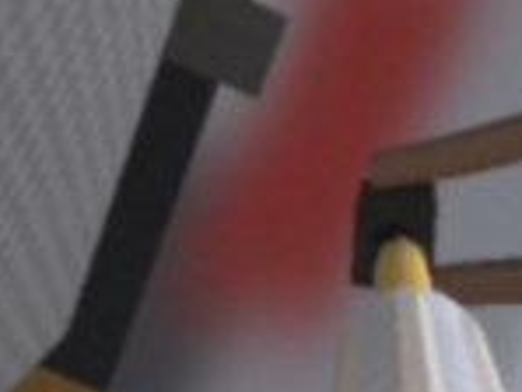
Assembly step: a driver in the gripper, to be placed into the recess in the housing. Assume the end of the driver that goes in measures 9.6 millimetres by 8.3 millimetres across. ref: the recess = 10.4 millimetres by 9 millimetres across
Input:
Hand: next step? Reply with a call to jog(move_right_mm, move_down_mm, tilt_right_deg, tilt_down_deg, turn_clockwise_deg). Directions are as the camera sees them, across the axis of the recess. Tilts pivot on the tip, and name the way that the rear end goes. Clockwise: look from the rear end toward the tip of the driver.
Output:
jog(-1.5, -0.1, -3, 4, 1)
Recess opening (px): (393, 246)
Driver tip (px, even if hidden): (399, 259)
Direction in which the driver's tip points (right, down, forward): [-0.05, -0.14, 0.99]
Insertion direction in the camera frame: [-0.01, -0.20, 0.98]

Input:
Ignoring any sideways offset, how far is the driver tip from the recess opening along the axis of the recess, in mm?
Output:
Unclear from nearly end-on: roughly 0 to 14 mm. A side view would help.
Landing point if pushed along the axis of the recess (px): (400, 246)
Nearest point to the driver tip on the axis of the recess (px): (392, 258)
